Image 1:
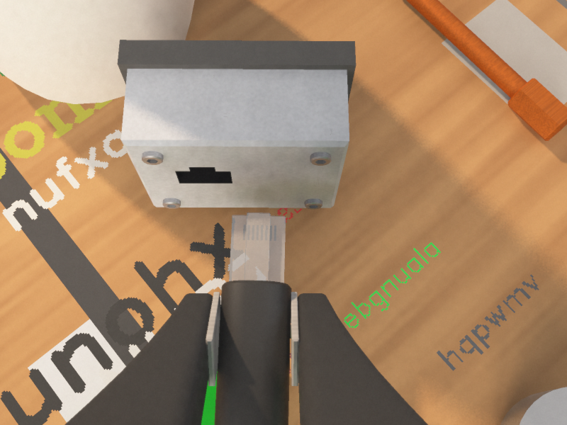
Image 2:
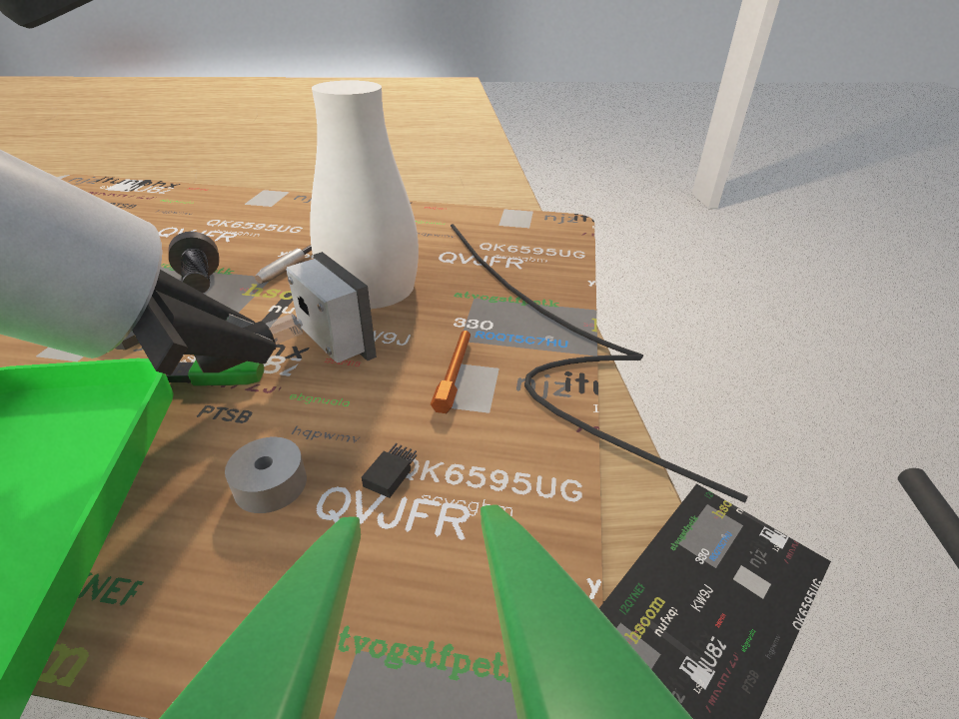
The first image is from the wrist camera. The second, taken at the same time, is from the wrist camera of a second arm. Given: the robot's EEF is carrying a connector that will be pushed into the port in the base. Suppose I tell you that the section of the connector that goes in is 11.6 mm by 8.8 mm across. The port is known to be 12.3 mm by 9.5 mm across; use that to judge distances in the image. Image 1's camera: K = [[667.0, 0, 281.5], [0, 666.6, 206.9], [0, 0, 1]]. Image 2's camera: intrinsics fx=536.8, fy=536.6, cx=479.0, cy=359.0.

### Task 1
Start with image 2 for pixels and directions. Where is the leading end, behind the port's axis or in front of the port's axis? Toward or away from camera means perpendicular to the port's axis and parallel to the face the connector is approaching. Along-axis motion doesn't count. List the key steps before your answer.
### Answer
Image 2: leading end at (297, 323), port at (303, 306)
Image 1: leading end at (259, 219), port at (204, 177)
Let g be the gap along the axis, d the offset away from image 2's camera, and s the offset downward in image 2
s ≈ 7.4 mm
In image 2 it looks 6.3 mm out along the axis: 0.96 g + 0.29 d = 6.3
In image 1 it looks 12.5 mm across the axis (right is positive): -0.77 d + 0.63 s = 12.5
Solving: g = 9.6 mm, d = -10.2 mm
Answer: in front
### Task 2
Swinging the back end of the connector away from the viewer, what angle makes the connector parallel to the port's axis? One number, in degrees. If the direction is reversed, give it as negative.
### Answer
-3
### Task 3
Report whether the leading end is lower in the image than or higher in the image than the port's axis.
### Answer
lower
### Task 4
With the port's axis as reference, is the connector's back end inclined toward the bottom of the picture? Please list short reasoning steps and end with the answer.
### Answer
Leading end at (297, 323)
50 mm back along its center line: (199, 362)
If it were straight, that would be at (198, 359)
The difference has a component of 3.2 px toward the bottom of the picture
At about 2.13 px/mm, that's 3.2 / 2.13 = 1.5 mm
Its back end leans asin(1.5 / 50) = 2° that way, so its leading end points toward the top of the picture
Answer: yes
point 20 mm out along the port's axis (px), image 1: (200, 263)
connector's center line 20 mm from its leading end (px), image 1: (256, 309)
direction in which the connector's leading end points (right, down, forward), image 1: [0.03, -0.96, 0.29]
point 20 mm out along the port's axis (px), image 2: (267, 318)
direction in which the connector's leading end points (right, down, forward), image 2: [0.78, -0.41, 0.47]
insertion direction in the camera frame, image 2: [0.76, -0.38, 0.52]
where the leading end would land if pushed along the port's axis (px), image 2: (314, 317)
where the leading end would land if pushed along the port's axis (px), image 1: (260, 179)
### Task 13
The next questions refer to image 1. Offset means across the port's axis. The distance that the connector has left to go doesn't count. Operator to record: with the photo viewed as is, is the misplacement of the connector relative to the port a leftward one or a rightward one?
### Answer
Rightward
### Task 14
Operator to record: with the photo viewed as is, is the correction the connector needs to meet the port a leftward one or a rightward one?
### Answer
Leftward
